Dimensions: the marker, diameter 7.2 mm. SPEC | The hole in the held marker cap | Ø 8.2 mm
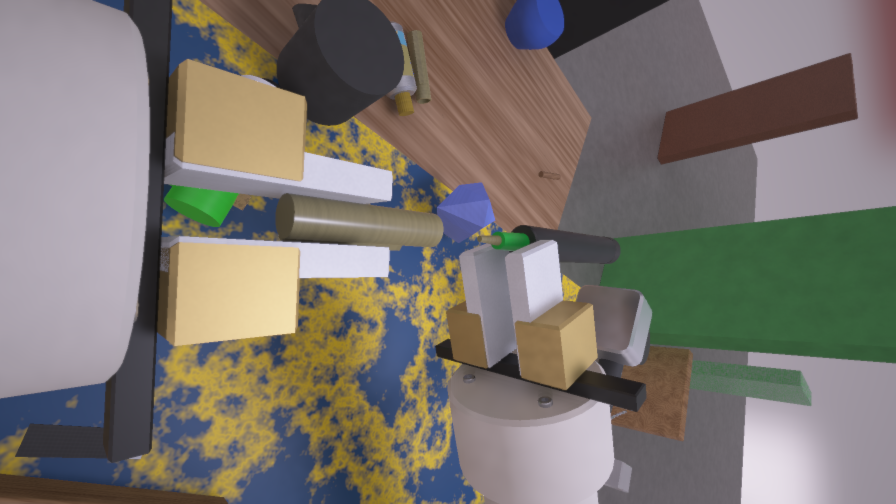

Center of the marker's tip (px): x=479, y=238
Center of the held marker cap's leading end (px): x=432, y=230
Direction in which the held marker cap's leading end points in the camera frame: [0.70, 0.04, 0.71]
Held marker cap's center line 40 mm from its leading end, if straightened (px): x=312, y=218
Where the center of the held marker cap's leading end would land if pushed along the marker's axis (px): x=471, y=234
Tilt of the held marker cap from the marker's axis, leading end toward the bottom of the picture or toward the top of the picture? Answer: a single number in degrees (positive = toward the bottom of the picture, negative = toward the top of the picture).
0
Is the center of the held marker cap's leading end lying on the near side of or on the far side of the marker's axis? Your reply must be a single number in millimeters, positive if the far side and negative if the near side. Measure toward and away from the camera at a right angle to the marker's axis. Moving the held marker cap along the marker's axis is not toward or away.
3.6
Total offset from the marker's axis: 3.8 mm
